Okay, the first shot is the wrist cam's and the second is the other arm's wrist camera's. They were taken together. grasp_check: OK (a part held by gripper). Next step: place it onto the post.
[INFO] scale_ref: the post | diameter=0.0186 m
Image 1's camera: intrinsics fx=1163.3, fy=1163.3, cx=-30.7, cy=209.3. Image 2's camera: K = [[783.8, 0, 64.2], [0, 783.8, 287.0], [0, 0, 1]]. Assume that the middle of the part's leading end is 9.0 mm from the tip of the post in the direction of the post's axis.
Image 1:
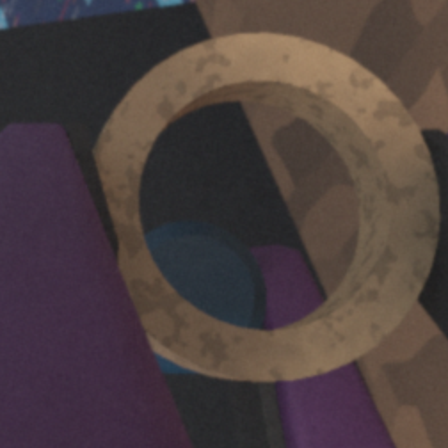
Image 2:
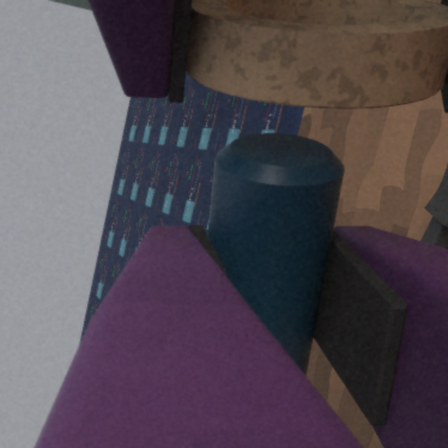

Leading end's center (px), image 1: (242, 215)
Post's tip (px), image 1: (194, 295)
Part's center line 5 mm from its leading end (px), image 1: (253, 209)
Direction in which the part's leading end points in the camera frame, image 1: [-0.01, 0.13, 0.99]
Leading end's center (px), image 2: (309, 73)
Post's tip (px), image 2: (280, 149)
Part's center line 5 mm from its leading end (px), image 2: (314, 38)
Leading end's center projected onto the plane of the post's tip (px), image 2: (300, 131)
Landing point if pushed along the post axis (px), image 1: (224, 224)

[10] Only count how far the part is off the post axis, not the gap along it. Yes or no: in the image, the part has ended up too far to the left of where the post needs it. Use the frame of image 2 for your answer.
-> No

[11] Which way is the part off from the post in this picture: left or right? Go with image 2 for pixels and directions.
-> right

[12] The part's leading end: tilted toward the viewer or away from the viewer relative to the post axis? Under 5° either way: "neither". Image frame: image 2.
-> neither

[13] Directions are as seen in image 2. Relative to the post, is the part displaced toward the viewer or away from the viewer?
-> Away from the viewer

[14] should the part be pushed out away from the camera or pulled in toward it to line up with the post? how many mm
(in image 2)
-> pulled in toward the camera, 9.1 mm
